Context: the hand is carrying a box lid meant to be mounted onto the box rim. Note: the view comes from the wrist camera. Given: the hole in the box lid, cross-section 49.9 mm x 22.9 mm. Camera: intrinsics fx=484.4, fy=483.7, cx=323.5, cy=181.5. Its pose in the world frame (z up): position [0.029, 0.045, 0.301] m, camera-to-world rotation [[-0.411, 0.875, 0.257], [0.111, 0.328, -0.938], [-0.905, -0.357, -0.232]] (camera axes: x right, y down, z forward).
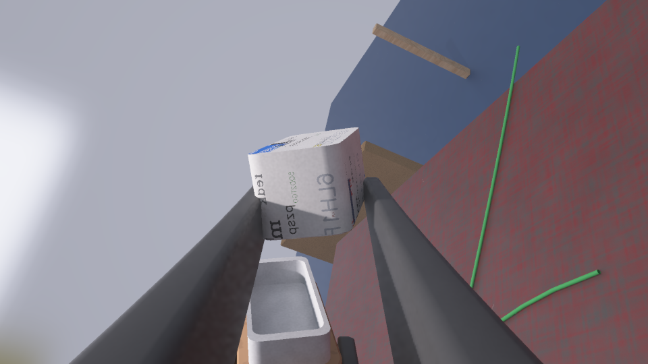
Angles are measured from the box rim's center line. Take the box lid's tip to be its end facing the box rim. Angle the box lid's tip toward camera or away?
away

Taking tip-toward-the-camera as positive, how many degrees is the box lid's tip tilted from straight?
7 degrees

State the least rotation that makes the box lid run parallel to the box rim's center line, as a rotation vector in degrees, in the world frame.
[-3, -7, -7]

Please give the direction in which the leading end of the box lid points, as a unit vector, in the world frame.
[0.84, 0.17, -0.52]

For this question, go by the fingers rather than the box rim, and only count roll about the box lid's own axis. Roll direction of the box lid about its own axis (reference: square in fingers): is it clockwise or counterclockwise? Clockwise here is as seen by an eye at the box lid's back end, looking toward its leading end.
clockwise

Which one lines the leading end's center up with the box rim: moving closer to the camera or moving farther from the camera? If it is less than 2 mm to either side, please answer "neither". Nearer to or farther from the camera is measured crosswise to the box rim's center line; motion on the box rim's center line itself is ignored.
closer

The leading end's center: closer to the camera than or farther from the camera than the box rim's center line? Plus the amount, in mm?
7.8 mm farther

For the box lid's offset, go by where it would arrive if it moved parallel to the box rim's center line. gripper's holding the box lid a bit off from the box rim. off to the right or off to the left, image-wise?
to the right

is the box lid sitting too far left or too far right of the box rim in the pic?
too far right

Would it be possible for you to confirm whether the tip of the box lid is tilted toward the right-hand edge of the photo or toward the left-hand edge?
It is tilted toward the right-hand edge.

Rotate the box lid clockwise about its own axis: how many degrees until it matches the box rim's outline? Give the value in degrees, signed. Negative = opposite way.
-20

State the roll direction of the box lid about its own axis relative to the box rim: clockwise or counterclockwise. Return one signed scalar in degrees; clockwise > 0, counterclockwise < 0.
20

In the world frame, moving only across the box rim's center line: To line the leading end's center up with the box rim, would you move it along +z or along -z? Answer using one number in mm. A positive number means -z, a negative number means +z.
-12.1

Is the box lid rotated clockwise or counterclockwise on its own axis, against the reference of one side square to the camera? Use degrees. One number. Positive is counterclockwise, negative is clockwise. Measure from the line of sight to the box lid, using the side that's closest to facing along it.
-12

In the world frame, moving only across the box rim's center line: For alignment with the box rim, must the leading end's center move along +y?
yes

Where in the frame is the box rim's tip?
(281, 292)

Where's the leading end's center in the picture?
(321, 212)

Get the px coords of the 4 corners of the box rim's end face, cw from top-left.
(243, 260), (306, 255), (332, 333), (247, 342)

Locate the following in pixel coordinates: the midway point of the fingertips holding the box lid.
(318, 187)

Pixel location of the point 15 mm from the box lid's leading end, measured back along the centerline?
(314, 166)

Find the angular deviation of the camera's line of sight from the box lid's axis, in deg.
77

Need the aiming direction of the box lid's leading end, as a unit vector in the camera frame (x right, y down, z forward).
[0.14, 0.98, 0.17]

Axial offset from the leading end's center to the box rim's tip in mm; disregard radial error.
23.2 mm

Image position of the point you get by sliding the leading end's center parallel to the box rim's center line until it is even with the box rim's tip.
(321, 279)
